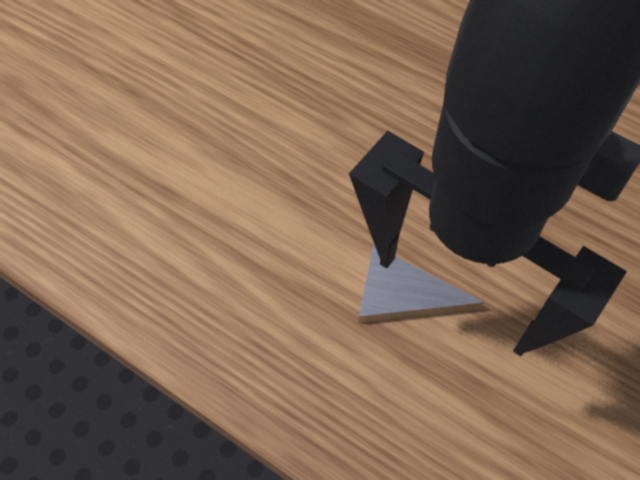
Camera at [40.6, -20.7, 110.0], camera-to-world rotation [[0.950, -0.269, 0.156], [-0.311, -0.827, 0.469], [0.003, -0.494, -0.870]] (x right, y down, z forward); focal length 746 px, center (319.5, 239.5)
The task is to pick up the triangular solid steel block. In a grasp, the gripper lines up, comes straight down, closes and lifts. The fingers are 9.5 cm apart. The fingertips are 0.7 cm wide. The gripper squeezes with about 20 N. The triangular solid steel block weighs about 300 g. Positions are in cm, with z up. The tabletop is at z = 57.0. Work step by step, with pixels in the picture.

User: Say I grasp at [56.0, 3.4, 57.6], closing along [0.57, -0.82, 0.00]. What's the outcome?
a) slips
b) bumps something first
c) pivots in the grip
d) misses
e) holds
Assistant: Open fingertips: [360, 231] and [459, 295]
Their height above the table: 0.6 cm
Way in: a finger hits the triangular solid steel block at [458, 296].
Answer: b
